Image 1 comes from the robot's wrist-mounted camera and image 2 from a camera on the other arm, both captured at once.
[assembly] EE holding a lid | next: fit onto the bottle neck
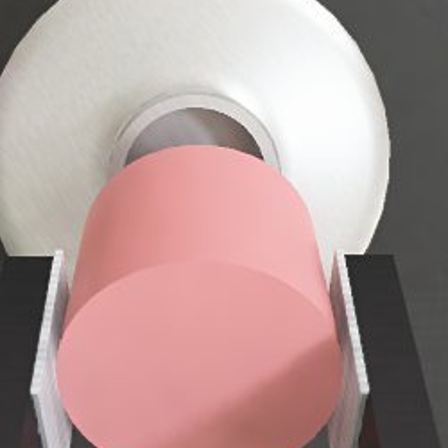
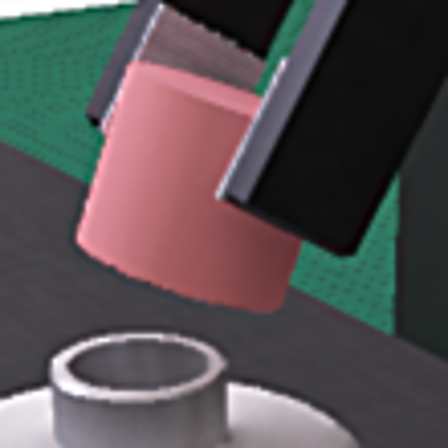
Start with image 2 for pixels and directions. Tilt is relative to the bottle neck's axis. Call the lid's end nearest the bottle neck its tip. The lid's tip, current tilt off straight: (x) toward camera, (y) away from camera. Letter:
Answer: x

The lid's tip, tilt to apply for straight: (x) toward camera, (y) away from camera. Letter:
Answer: y
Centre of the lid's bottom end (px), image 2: (179, 272)

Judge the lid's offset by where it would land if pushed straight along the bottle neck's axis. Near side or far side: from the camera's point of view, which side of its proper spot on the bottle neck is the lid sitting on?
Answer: Far side

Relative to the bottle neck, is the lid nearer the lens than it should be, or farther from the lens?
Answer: Farther
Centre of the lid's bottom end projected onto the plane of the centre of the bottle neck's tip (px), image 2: (181, 355)

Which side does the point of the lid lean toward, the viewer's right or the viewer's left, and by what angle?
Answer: The viewer's left, 19°
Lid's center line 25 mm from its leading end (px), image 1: (199, 379)
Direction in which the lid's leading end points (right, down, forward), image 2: [-0.32, 0.89, 0.32]
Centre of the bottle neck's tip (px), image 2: (138, 364)
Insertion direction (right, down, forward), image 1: [-0.05, -0.16, 0.99]
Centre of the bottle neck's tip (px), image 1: (194, 179)

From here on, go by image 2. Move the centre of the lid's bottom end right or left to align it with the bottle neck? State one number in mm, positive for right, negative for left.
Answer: -6.1

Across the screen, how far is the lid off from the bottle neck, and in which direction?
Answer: 6.1 mm to the right
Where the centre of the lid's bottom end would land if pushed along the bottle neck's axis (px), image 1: (192, 226)
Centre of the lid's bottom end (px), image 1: (198, 247)
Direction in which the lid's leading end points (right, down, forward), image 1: [0.01, -0.49, 0.87]
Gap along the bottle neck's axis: 12.4 mm
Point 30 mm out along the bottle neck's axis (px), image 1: (211, 223)
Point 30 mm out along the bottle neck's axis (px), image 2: (131, 155)

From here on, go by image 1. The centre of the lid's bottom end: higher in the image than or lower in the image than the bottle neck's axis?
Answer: Lower

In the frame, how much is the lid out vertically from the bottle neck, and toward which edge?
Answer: 6.9 mm, toward the bottom edge

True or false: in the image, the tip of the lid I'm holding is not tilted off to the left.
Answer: True
